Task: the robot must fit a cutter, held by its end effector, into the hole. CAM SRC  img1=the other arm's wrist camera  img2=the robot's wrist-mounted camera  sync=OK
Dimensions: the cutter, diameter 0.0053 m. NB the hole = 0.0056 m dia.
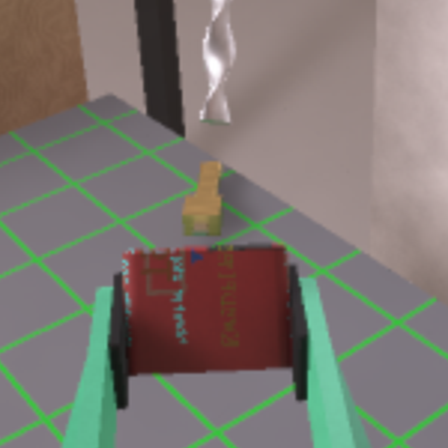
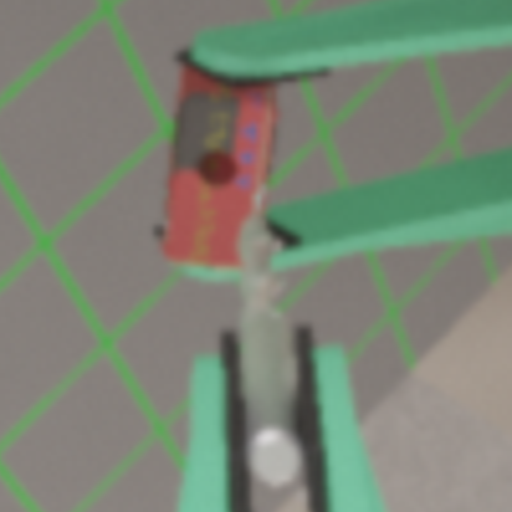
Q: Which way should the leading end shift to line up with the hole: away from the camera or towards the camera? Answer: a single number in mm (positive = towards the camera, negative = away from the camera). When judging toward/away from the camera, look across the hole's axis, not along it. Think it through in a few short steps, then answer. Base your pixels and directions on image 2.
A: Image 2: leading end at (258, 230), hole at (217, 168)
Image 1: leading end at (215, 122), hole at (220, 249)
Let g be the gap along the axis, d the offset away from image 2's camera, and s the offset to the right in image 2
s ≈ 5.2 mm
In image 2 it looks 8.0 mm out along the axis: 0.38 g + 0.93 d - 0.03 s = 8.0
In image 1 it looks 20.5 mm out along the axis: 1.0 g + 0.02 d + 0.1 s = 20.5
Solving: g = 20.0 mm, d = 0.6 mm
=> +0.6

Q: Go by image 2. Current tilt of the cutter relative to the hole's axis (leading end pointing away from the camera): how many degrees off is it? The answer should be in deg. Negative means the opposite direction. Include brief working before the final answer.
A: Leading end at (258, 230)
50 mm back along its center line: (270, 391)
If it were straight, that would be at (271, 435)
The difference has a component of 43.0 px towards the camera
At about 8.56 px/mm, that's 43.0 / 8.56 = 5.0 mm
Its back end leans asin(5.0 / 50) = 6° that way, so its leading end points away from the camera
=> +6

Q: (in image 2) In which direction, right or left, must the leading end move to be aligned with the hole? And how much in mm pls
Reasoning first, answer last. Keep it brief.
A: Leading end at (258, 230), hole at (217, 168)
Gap along the axis ≈ 20.1 mm
Pushed straight in, it lands at (254, 171)
Its miss has a component of 37.1 px right
Scale that way ≈ 7.16 px/mm
Offset = 37.1 / 7.16 = 5.2 mm
=> left, 5.2 mm
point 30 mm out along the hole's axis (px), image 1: (211, 72)
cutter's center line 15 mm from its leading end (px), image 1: (220, 34)
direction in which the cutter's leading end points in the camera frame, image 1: [-0.05, 0.99, -0.12]
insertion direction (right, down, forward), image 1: [0.05, 0.99, -0.11]
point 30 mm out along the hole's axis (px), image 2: (218, 260)
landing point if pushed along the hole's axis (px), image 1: (221, 246)
